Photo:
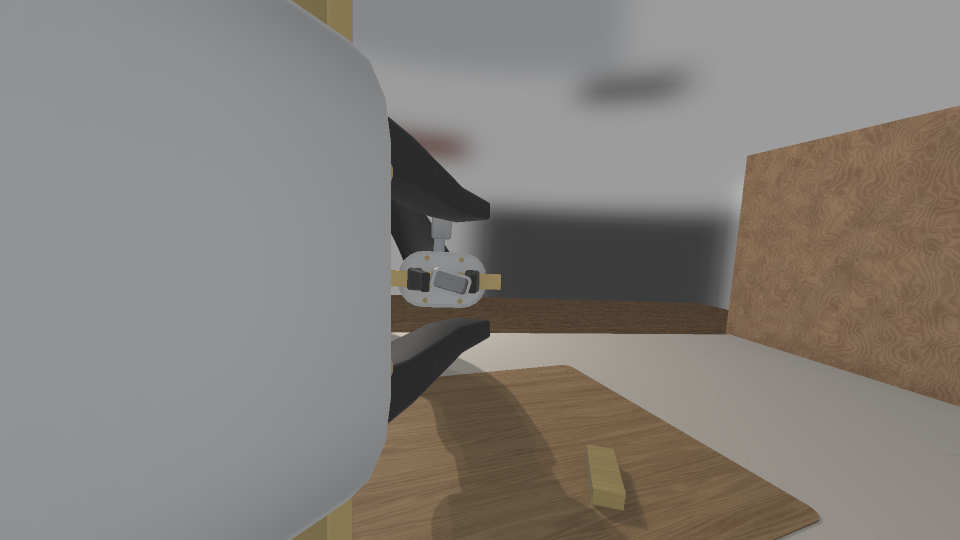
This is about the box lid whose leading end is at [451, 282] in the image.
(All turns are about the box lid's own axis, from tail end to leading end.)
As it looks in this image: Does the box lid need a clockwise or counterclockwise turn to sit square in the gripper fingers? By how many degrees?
15° counterclockwise
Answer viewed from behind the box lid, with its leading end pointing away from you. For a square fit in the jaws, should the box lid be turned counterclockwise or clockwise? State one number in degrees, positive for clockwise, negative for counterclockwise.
15
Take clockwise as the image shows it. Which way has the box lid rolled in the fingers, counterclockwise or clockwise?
Clockwise
